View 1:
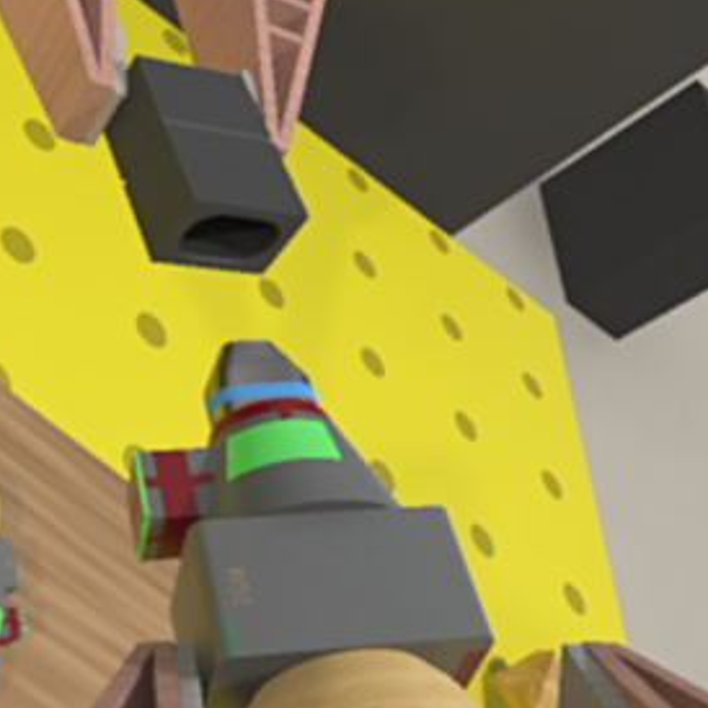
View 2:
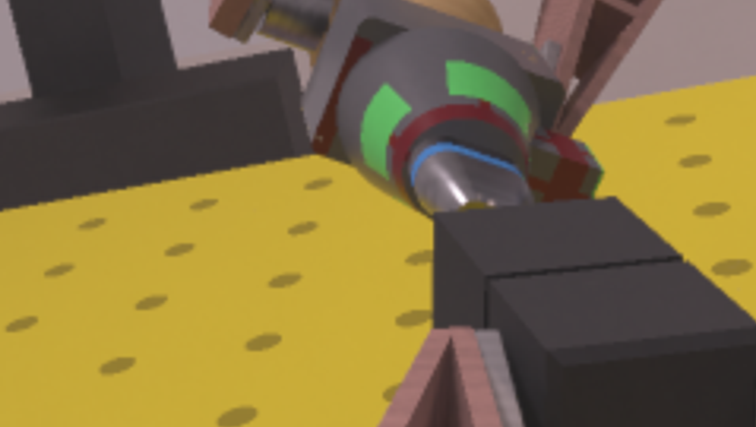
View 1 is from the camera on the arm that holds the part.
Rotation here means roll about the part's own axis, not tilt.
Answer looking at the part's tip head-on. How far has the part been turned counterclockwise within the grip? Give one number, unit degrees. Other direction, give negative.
6

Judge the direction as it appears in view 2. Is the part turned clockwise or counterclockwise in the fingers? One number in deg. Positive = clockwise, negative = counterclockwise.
-6
